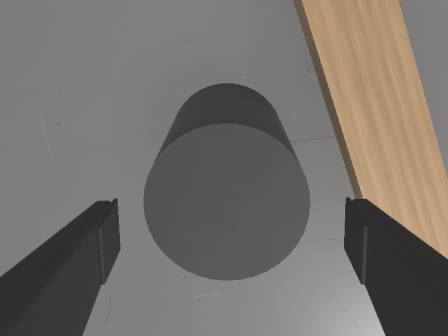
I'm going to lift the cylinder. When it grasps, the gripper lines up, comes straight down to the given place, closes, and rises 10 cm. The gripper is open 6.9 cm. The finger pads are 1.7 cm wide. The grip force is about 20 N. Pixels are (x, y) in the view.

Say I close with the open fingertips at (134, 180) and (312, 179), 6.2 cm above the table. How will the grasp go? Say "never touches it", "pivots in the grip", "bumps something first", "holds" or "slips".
holds
